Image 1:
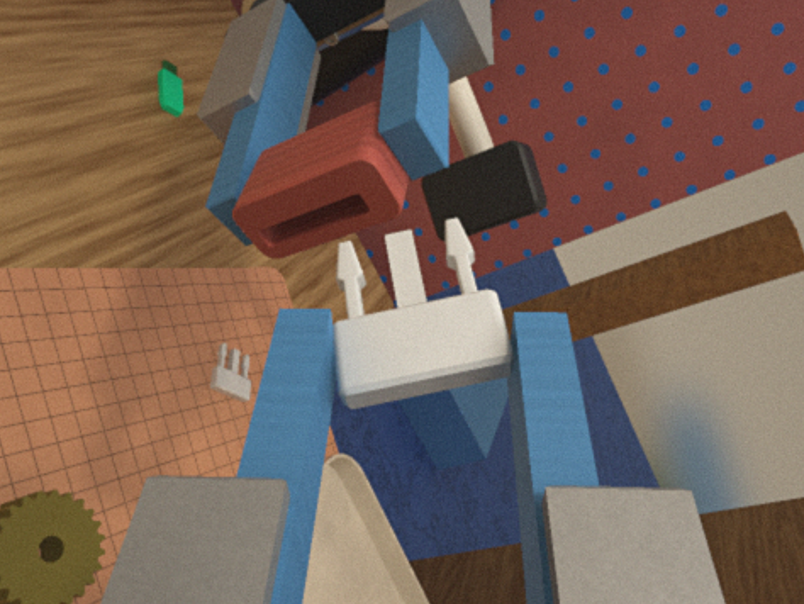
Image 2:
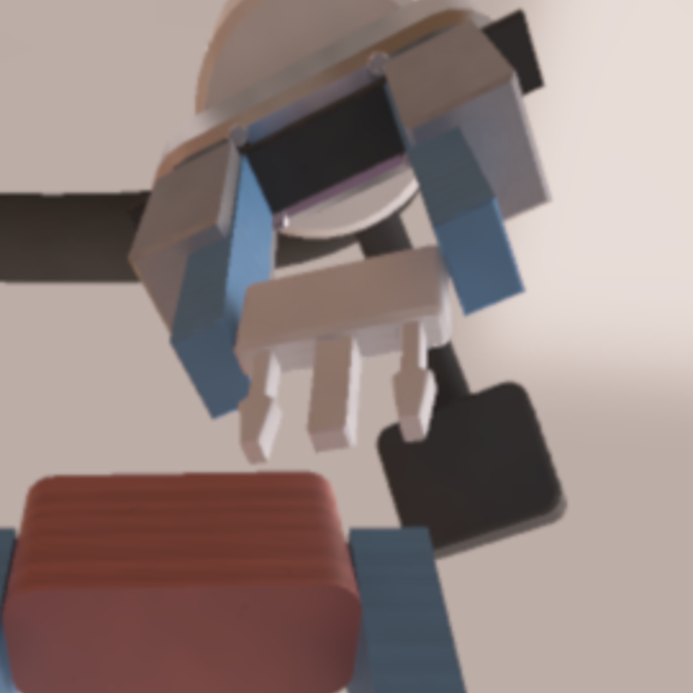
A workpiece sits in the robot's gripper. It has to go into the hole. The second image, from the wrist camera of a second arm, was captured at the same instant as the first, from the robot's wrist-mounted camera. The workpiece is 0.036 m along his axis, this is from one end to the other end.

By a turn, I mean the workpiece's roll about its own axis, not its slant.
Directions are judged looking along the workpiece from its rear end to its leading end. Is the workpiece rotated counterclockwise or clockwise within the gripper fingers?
counterclockwise
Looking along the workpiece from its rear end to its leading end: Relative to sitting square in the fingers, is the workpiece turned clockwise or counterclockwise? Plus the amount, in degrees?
counterclockwise, 7°
